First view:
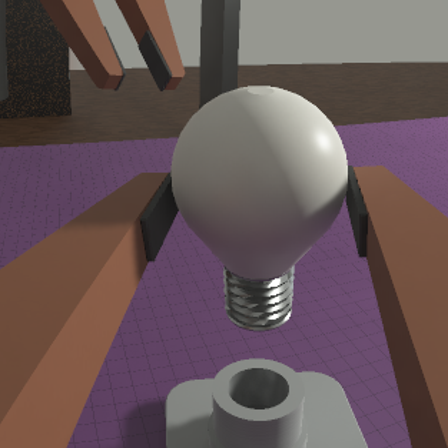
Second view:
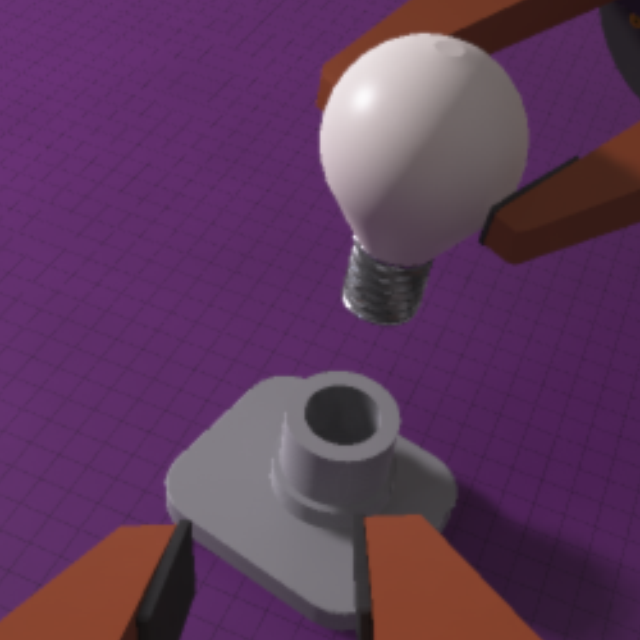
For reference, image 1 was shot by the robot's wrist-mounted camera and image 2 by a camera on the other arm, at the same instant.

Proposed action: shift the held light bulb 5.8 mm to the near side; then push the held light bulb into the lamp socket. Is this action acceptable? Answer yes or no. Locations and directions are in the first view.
No. That move goes the wrong way. Swing the held light bulb's upper end 5 degrees to the far side, pivoting on its bottom. Shift the held light bulb 5.8 mm to the far side. Then slide it straight in.

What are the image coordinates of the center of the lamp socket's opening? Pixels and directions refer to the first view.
[258, 387]

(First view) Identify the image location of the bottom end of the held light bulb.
[258, 311]

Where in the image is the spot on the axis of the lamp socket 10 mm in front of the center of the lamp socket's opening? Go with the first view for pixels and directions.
[258, 363]

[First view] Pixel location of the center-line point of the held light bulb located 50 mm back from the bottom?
[260, 126]

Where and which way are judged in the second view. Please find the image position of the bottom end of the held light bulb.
[379, 301]

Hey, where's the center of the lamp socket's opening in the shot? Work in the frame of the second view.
[342, 414]

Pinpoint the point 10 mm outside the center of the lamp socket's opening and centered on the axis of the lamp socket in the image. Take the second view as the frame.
[347, 386]

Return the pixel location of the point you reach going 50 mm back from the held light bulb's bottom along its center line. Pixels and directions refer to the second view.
[438, 89]

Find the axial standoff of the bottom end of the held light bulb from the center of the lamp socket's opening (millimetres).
33.6 mm

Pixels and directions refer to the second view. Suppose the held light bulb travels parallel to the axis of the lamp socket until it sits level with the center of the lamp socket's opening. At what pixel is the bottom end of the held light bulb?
[360, 402]

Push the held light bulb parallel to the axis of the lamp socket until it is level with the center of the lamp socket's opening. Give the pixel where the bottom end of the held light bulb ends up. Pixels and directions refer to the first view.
[257, 401]
